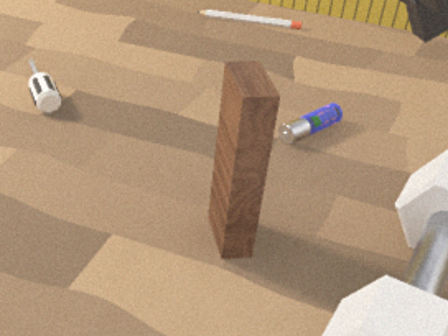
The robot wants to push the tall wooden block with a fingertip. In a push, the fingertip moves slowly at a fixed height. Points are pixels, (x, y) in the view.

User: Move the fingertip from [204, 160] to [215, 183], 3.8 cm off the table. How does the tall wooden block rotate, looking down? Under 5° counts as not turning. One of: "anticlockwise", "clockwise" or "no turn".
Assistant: anticlockwise
